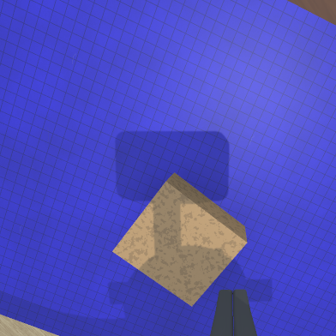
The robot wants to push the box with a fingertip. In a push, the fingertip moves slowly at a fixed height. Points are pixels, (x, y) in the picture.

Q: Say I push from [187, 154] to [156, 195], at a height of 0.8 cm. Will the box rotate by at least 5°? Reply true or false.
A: true
